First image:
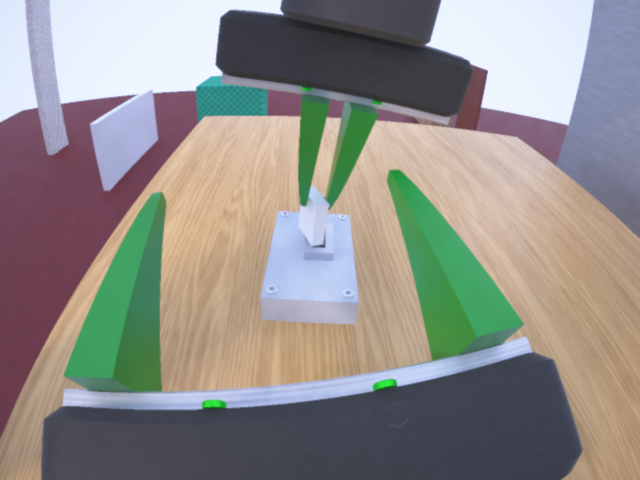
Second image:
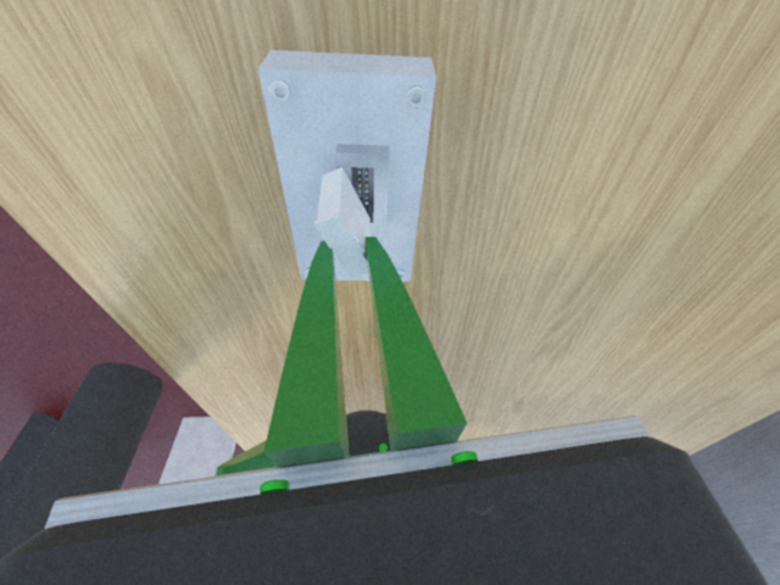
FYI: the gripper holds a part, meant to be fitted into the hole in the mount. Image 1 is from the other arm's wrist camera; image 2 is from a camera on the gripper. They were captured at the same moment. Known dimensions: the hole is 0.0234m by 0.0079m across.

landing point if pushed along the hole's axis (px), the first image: (310, 236)
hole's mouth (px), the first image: (319, 236)
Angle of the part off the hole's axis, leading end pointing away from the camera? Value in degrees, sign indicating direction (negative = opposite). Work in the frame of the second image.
+1
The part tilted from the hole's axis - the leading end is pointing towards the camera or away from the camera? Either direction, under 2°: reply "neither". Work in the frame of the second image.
neither
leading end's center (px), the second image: (347, 197)
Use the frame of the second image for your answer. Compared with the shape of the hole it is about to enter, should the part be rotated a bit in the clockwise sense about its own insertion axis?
Yes
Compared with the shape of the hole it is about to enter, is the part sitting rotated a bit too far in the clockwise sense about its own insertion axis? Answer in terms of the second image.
No
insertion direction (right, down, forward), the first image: [-0.05, 0.83, 0.56]
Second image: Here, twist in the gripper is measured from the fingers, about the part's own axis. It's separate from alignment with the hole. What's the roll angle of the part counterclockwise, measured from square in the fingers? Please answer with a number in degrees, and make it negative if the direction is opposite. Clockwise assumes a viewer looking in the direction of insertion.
+22
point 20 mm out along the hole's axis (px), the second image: (360, 232)
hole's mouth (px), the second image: (363, 196)
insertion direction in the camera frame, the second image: [-0.01, -0.75, 0.66]
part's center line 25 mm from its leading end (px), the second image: (345, 242)
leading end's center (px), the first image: (310, 235)
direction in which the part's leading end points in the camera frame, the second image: [-0.06, -0.75, 0.66]
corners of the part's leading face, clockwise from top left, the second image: (322, 174), (342, 167), (369, 218), (352, 224)
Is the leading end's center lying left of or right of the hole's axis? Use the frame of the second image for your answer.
left
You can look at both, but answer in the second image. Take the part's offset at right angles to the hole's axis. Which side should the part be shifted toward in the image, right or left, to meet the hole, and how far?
Right, 5.6 mm
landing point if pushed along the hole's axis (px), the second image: (347, 196)
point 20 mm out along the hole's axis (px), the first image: (321, 209)
